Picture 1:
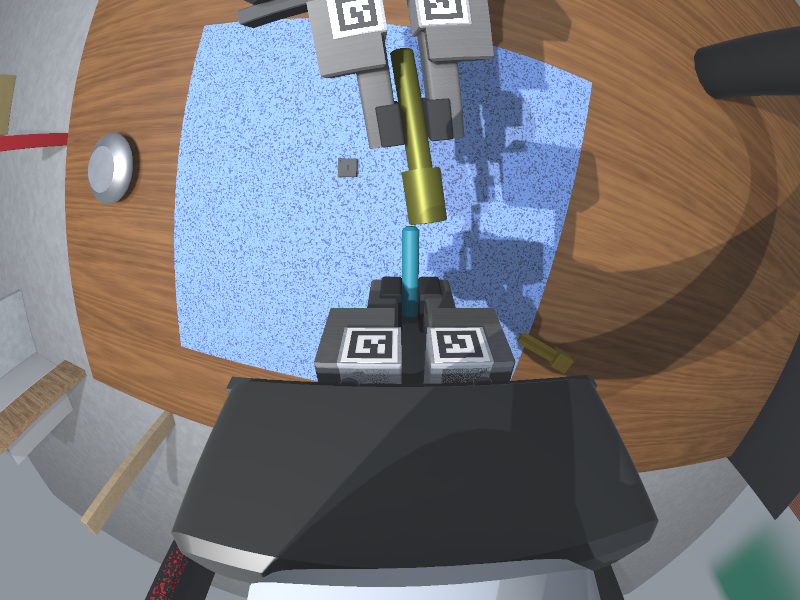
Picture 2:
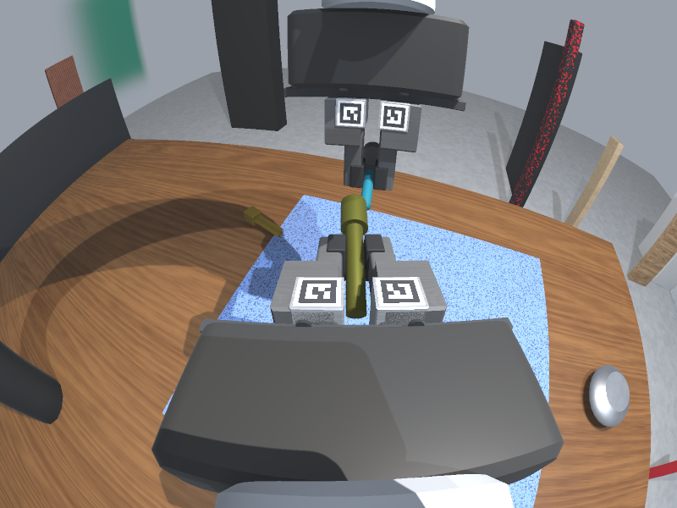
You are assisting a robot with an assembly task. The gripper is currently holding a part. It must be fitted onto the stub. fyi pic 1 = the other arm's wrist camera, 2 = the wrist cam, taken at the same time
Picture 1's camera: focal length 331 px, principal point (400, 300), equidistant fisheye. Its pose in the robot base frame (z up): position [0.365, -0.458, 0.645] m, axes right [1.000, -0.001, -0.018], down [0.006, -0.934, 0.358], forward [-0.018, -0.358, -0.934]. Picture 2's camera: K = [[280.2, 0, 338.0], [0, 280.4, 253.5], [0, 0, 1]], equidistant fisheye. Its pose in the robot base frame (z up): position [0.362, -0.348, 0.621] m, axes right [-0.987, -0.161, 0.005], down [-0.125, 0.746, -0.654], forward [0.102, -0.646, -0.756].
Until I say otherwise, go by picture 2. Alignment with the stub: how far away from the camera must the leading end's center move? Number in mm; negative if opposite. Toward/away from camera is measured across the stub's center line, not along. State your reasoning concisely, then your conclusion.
Picture 2: leading end at (353, 203), stub at (364, 208)
Picture 1: leading end at (428, 222), stub at (410, 226)
Let g be the gap along the axis, d the offset away from picture 2's camera, and s the offset to the right in picture 2
s ≈ -6.8 mm
In picture 2 it looks -1.8 mm out along the axis: 0.67 g + 0.74 d + 0.02 s = -1.8
In picture 1 it looks 1.7 mm out along the axis: 1.0 g + 0.1 d + 0.01 s = 1.7
Solving: g = 2.2 mm, d = -4.2 mm
Final answer: 4.2
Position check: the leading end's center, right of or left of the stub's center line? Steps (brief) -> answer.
Leading end at (353, 203), stub at (364, 208)
Gap along the axis ≈ 2.2 mm
Pushed straight on, it lands at (354, 201)
Its miss has a component of 11.7 px left
Scale that way ≈ 1.71 px/mm
Offset = 11.7 / 1.71 = 6.8 mm
Final answer: Left
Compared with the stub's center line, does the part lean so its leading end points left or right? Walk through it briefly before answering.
Leading end at (353, 203)
50 mm back along its center line: (355, 277)
If it were straight, that would be at (339, 275)
The difference has a component of 15.8 px right
At about 2.17 px/mm, that's 15.8 / 2.17 = 7.3 mm
Its rear end leans asin(7.3 / 50) = 8° that way, so its leading end points left
Final answer: Left
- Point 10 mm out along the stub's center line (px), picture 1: (410, 201)
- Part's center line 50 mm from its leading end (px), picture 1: (409, 95)
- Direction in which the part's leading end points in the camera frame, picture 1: [0.14, 0.94, 0.30]
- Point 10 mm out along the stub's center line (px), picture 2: (362, 220)
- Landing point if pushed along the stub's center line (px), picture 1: (428, 227)
